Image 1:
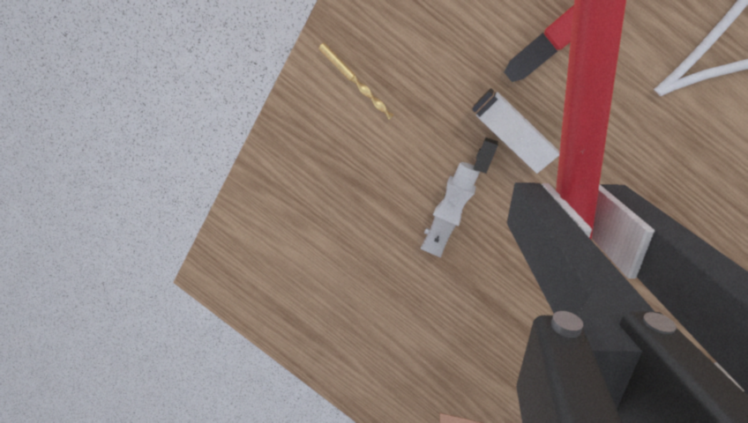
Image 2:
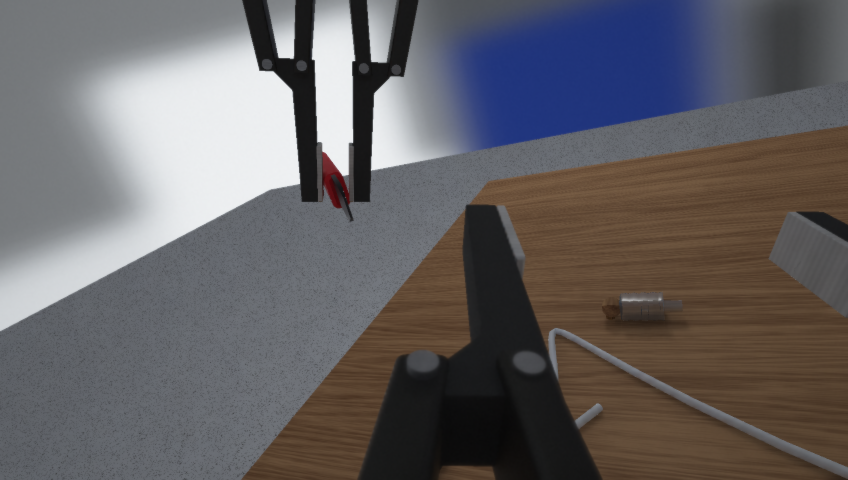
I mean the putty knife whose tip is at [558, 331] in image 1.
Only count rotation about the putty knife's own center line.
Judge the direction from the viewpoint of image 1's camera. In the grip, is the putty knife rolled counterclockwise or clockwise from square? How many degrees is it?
clockwise, 18°

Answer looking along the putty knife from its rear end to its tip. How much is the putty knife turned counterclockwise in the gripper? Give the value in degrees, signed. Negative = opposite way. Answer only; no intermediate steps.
-18

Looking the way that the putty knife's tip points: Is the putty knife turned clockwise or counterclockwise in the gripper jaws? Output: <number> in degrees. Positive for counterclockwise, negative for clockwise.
-18
